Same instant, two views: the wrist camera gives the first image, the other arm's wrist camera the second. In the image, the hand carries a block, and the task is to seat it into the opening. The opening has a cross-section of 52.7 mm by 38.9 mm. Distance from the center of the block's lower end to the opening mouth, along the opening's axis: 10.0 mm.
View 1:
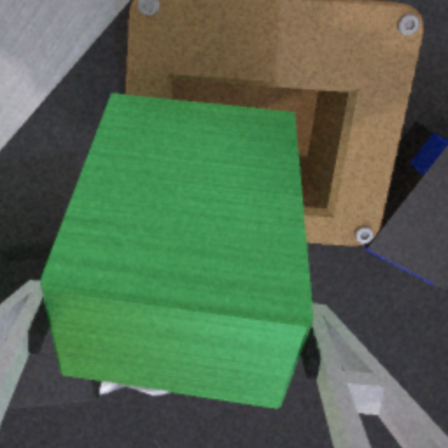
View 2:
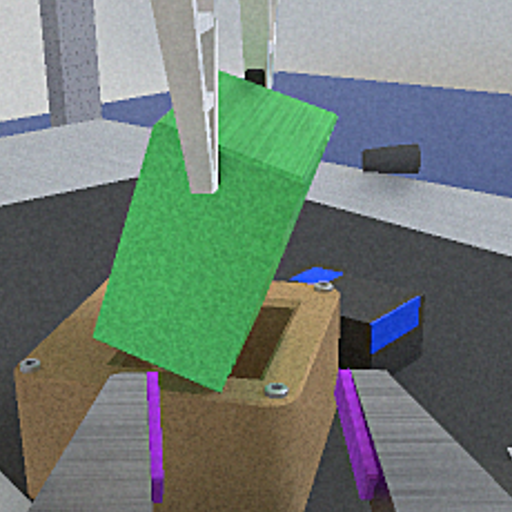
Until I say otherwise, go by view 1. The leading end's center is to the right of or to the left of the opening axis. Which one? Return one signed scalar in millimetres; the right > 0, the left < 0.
-16

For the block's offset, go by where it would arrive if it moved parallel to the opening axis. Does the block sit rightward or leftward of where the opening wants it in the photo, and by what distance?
Leftward, 16 mm

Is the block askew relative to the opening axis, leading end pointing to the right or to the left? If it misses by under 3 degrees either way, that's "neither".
Right

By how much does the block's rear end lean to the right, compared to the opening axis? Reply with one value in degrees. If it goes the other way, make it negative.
-12.1

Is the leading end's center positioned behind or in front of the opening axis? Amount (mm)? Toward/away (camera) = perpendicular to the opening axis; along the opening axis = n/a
In front, 8 mm

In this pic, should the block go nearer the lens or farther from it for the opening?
Farther

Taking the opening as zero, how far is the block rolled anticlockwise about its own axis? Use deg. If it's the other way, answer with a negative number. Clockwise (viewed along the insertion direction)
1.0

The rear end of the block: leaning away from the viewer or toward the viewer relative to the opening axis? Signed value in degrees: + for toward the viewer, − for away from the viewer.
-18.3

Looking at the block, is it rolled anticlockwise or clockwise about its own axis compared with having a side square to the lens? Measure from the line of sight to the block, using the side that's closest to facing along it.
Anticlockwise

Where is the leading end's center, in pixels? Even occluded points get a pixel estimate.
[197, 148]

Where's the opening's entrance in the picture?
[253, 148]

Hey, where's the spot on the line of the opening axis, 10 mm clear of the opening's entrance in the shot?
[258, 161]

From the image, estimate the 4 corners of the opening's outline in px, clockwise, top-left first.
[172, 80], [350, 93], [329, 211], [163, 199]

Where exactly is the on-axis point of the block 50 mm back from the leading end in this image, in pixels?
[176, 306]

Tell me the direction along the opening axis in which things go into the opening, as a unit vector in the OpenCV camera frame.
[0.02, -0.30, 0.95]

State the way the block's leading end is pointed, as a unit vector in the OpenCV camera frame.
[0.14, -0.62, 0.78]

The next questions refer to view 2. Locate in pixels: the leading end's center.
[182, 321]

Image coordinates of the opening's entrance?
[210, 330]

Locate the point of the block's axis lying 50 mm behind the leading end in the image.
[240, 156]

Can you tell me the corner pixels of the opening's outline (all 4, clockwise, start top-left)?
[173, 293], [294, 302], [257, 376], [115, 362]

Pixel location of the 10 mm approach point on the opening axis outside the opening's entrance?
[209, 298]

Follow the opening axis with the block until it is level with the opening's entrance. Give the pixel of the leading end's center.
[184, 355]

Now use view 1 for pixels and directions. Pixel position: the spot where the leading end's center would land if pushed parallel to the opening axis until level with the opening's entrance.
[196, 136]

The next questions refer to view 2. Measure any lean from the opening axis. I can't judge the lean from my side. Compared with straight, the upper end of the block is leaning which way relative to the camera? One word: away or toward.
toward

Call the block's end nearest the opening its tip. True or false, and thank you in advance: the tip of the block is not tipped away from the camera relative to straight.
False
